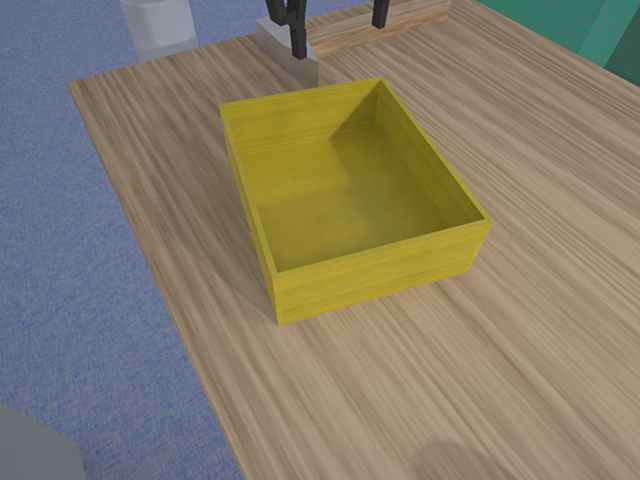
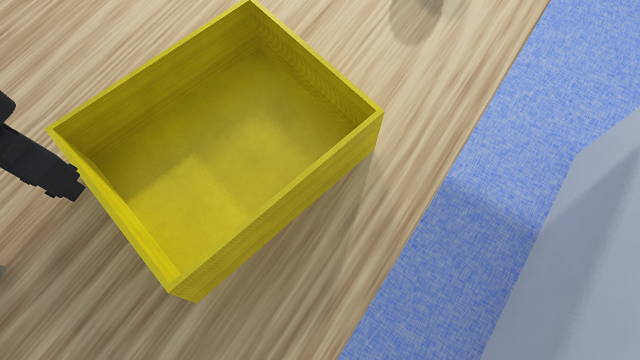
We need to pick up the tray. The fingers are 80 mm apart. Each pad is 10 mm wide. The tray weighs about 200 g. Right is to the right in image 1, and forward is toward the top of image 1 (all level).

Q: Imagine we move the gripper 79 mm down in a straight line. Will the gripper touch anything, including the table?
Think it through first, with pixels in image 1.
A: Path of the gripper's tip: (340, 40) to (336, 118)
Height above the table: 89 mm to 10 mm
After 30 mm, a finger hits the tray at (305, 89).
Answer: Yes
